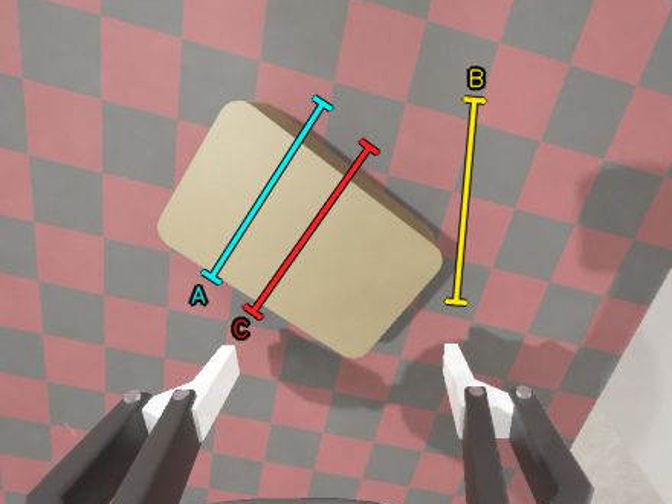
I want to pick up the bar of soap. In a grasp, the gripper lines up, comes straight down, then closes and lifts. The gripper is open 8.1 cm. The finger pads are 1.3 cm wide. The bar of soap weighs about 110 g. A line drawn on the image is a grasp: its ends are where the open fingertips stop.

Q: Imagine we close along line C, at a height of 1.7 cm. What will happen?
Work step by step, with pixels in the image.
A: Open fingertips: (252, 312) and (369, 147)
Way in: clear.
The fingers overlap it by 0.9 cm from their tips.
Width at the pads: 5.7 cm
Once gripped, the pads press on it head-on.
Weight: about 110 g
Center of mass: (309, 235), 0.1 cm horizontally from the middle of where it's gripped
The pads can hold that.
Answer: It's held firmly, and lifts cleanly.
